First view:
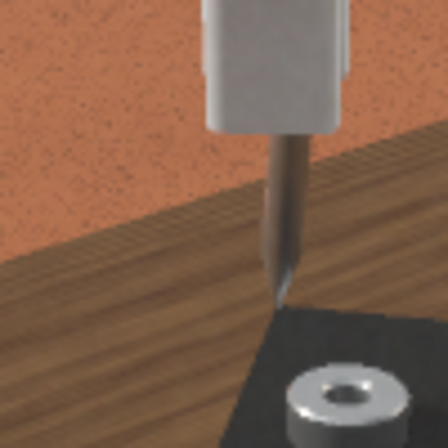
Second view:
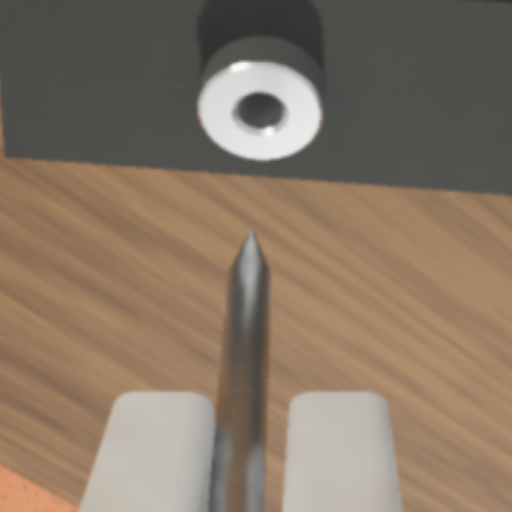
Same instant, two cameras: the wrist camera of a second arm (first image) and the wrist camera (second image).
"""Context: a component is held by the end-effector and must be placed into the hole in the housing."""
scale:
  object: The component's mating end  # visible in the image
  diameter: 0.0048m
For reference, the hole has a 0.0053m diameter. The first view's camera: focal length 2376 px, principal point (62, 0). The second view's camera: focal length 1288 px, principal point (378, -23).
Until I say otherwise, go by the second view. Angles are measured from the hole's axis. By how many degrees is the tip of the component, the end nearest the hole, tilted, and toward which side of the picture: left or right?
2° to the left
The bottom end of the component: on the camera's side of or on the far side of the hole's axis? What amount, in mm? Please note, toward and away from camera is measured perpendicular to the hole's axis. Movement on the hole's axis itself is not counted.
8.1 mm to the far side
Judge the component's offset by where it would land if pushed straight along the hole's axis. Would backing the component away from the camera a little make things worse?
Yes
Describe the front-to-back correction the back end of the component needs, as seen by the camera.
Leaning away from the camera
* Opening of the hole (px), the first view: (347, 392)
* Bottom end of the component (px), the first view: (277, 304)
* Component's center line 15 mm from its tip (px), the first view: (286, 188)
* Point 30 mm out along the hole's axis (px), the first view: (349, 152)
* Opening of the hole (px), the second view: (260, 114)
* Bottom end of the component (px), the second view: (251, 233)
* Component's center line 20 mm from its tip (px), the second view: (244, 370)
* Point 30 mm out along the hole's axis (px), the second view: (235, 319)
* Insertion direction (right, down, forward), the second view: [0.00, -0.55, 0.84]
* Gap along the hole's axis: 10.5 mm
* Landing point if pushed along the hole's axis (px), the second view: (259, 168)
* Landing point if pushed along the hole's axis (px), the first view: (277, 386)
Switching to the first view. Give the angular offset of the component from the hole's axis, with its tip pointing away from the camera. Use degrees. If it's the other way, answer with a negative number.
+3
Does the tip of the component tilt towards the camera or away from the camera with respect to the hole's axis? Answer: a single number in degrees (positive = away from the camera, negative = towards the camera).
+3
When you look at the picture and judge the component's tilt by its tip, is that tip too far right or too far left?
The tip is too far left.
